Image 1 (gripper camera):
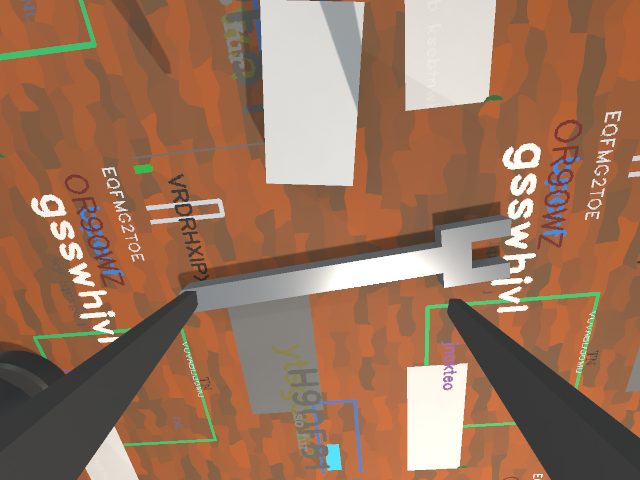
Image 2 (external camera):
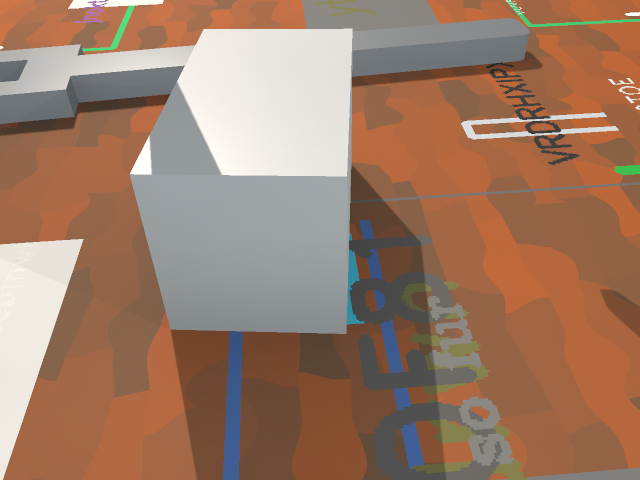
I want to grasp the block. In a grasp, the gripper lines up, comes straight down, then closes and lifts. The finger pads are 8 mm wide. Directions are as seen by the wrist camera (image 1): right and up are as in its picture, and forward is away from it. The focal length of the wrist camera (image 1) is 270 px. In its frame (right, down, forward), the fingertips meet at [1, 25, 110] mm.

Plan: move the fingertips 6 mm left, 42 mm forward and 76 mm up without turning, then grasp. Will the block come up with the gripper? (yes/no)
no

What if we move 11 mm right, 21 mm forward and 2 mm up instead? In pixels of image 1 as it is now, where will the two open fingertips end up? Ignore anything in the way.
[238, 284] and [449, 291]

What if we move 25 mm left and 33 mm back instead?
[57, 322] and [417, 334]

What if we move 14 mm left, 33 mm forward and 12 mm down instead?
[199, 307] and [391, 313]
